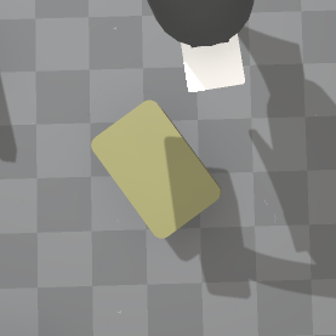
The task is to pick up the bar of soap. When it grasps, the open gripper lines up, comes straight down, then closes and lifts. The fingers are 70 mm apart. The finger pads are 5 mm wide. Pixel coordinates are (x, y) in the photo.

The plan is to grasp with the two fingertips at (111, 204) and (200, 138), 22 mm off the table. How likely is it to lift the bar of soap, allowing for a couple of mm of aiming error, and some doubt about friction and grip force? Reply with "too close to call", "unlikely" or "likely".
too close to call
